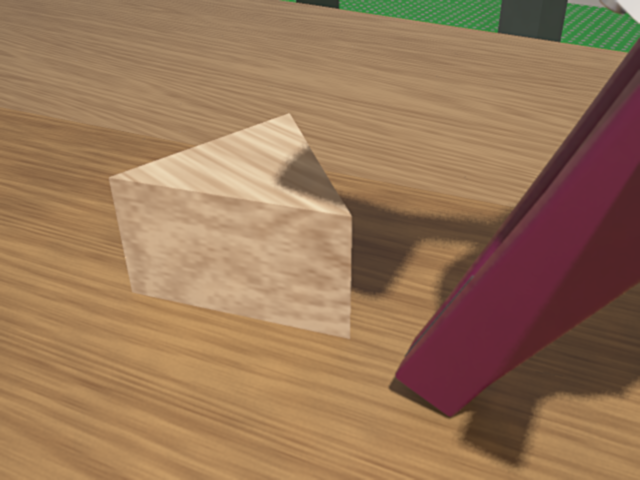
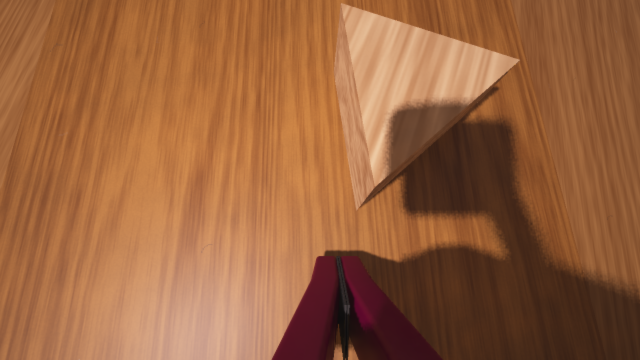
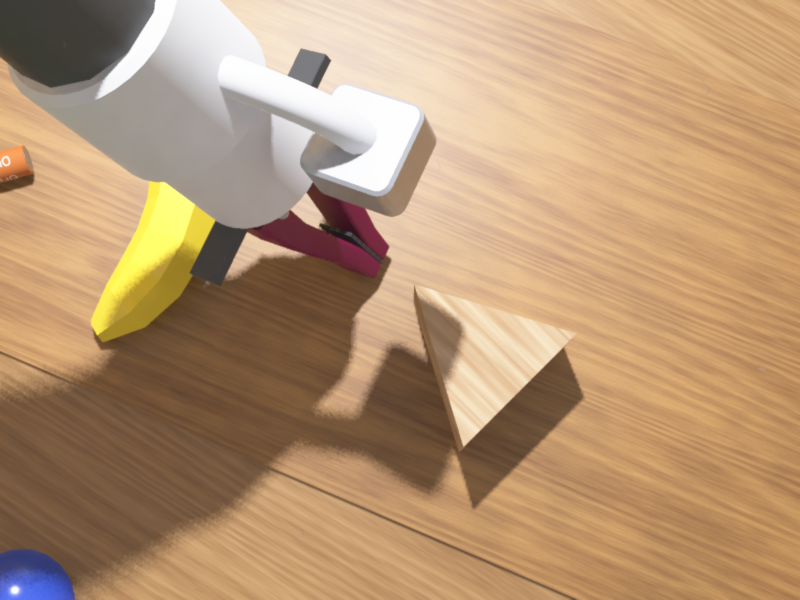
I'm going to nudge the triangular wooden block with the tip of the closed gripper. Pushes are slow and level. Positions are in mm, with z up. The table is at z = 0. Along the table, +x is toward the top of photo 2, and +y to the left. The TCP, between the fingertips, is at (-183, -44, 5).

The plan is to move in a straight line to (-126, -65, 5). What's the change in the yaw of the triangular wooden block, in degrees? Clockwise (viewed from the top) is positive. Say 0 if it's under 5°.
0

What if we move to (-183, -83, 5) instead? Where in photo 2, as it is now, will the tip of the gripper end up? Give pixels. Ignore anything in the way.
(430, 277)

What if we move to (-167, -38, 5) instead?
(321, 238)

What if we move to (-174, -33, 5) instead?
(309, 254)
